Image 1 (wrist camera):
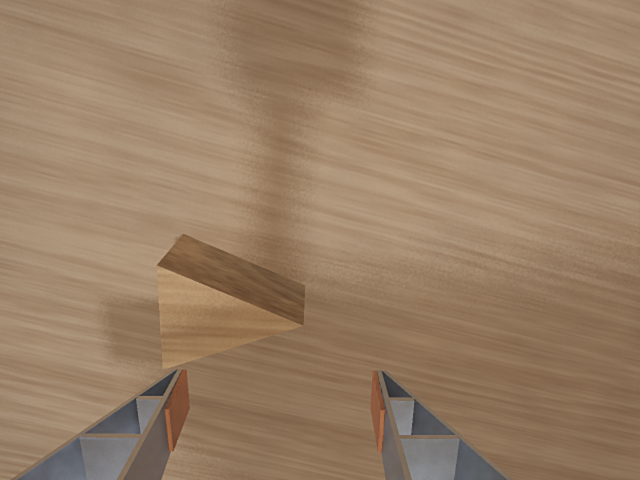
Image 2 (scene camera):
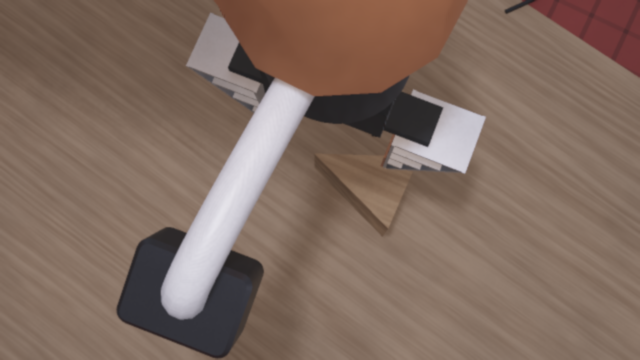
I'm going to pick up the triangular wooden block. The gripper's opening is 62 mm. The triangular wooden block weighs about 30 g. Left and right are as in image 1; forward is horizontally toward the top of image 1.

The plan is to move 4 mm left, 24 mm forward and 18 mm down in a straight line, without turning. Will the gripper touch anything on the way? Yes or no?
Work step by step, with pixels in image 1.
Path of the gripper's tip: (280, 389) to (270, 302)
Height above the table: 68 mm to 50 mm
Nothing is in the way.
Answer: No
